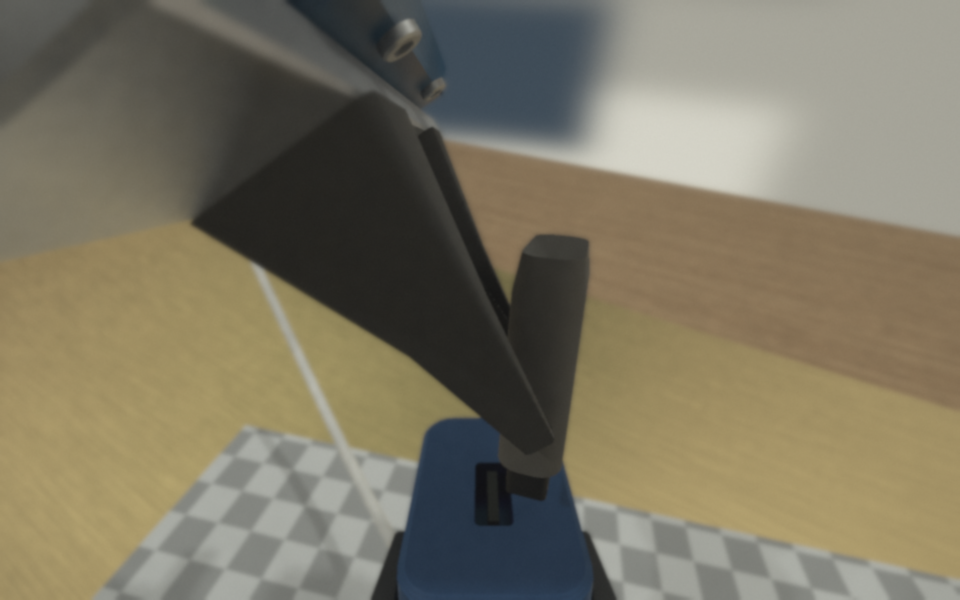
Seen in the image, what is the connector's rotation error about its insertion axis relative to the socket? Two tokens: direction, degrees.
clockwise 15.9

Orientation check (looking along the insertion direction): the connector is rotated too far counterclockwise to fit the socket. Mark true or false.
False

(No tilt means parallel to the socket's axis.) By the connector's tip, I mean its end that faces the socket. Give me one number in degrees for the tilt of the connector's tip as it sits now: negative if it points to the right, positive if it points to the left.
+3.0°

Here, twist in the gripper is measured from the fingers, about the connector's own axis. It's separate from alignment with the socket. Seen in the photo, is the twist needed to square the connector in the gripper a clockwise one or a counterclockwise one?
It's a counterclockwise twist.

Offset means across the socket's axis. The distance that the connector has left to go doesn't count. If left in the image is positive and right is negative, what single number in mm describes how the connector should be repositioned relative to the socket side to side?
+8 mm

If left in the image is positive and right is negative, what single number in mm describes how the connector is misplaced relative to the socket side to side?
-8 mm

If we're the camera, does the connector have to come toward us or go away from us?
away from us

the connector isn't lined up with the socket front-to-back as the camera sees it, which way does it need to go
back, away from the camera
